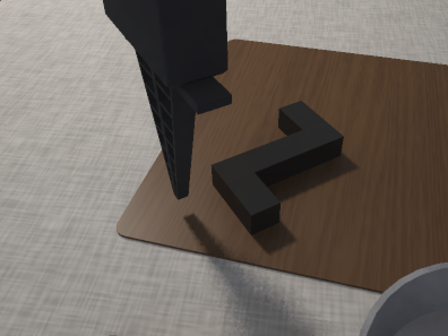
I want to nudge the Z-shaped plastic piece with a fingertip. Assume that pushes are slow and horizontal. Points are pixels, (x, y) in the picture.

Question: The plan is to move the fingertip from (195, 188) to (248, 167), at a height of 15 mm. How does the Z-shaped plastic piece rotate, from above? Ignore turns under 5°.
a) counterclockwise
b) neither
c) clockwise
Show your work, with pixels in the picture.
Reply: In the picture, it goes mostly right.
The center of mass is at (279, 160). Projected to the push's height, it's at (279, 155).
The push's line passes through the center of mass.
Pushing right, through the center of mass, slides it with almost no turn.
Answer: b
